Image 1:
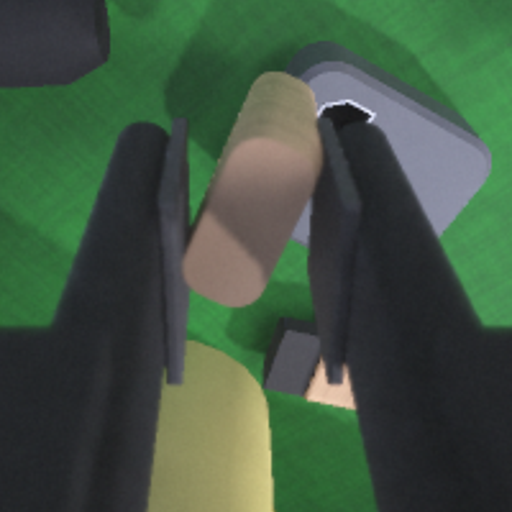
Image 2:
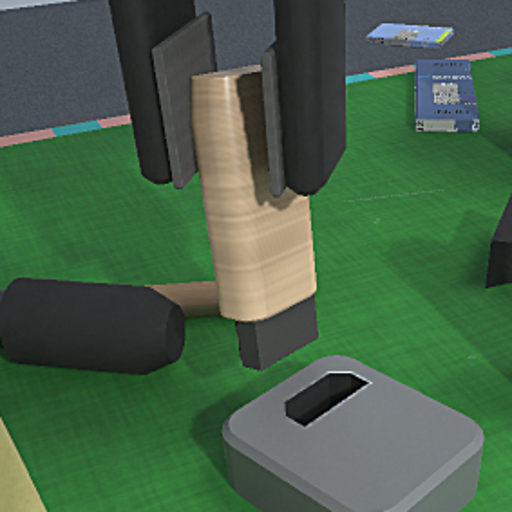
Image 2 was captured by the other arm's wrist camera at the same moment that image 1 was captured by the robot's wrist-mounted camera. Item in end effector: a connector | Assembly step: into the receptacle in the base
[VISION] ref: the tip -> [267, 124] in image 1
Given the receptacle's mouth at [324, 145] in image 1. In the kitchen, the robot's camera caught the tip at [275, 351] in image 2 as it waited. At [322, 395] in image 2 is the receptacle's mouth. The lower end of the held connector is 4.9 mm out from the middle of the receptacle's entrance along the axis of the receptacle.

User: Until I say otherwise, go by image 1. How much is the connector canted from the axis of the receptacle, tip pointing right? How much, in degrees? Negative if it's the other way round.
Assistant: 3
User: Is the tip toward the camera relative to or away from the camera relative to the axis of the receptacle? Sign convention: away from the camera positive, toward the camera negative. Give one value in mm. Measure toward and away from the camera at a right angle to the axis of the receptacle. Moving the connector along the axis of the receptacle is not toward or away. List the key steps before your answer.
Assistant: Image 1: tip at [267, 124], receptacle at [324, 145]
Image 2: tip at [275, 351], receptacle at [322, 395]
Let g be the gap along the axis, d the offset away from image 1's camera, and s the offset to the right in image 1
s ≈ -9.2 mm
In image 1 it looks -6.6 mm out along the axis: 0.43 g + 0.9 d + 0.08 s = -6.6
In image 2 it looks 9.4 mm out along the axis: 0.79 g - 0.61 d - 0.01 s = 9.4
Solving: g = 4.9 mm, d = -8.9 mm
So: -8.9
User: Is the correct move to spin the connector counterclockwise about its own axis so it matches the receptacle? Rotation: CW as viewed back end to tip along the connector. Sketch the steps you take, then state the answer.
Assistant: Across its tip, its midline runs from [246, 115] to [287, 133]
Matched to the receptacle, that would run from [247, 112] to [286, 135]
So it's rolled about 7° counterclockwise
So: No
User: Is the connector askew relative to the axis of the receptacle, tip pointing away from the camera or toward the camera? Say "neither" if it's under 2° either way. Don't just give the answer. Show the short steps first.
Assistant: Tip at [267, 124]
50 mm back along its center line: [247, 221]
If it were straight, that would be at [289, 294]
The difference has a component of 74.6 px toward the camera
At about 7.71 px/mm, that's 74.6 / 7.71 = 9.7 mm
Its back end leans asin(9.7 / 50) = 11° that way, so its tip points away from the camera
So: Away
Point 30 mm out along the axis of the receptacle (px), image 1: [349, 228]
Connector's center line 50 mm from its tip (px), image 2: [242, 79]
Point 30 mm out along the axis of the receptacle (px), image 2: [317, 258]
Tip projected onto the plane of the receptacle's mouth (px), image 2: [277, 371]
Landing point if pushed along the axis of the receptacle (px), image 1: [265, 113]
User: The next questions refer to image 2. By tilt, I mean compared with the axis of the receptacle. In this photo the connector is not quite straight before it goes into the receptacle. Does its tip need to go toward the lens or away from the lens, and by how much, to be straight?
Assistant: Away from the lens, 11°
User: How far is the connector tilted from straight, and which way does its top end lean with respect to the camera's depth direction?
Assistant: 11 degrees, top end away from the camera
